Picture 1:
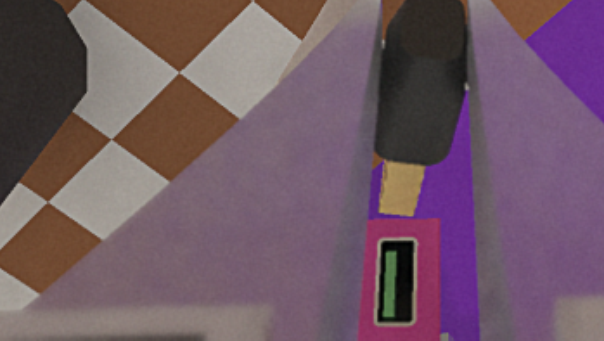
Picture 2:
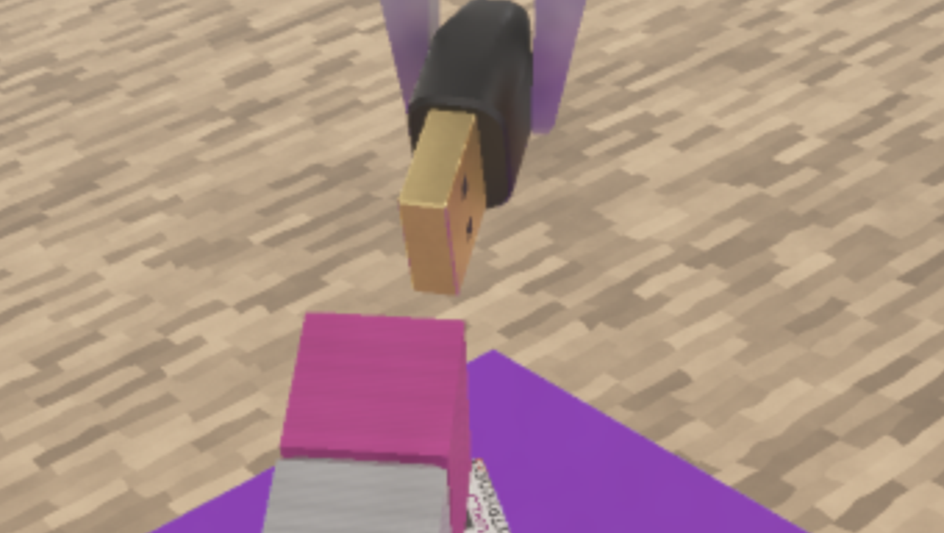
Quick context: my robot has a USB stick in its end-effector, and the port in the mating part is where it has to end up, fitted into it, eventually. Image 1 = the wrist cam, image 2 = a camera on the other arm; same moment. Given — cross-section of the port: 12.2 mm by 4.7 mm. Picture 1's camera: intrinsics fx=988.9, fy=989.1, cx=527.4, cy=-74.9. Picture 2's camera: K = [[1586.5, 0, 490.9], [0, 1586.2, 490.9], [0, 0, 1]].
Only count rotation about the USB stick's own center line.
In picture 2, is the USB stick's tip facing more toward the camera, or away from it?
toward
